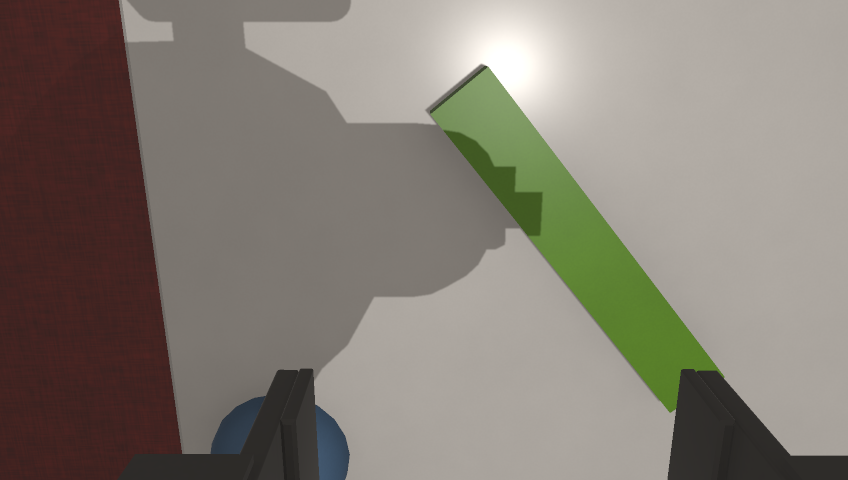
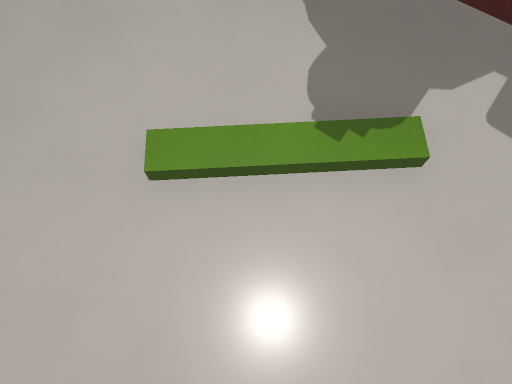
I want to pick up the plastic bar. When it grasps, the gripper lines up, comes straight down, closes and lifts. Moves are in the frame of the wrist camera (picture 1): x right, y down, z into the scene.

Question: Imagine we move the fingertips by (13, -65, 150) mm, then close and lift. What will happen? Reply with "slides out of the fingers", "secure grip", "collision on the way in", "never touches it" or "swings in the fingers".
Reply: collision on the way in
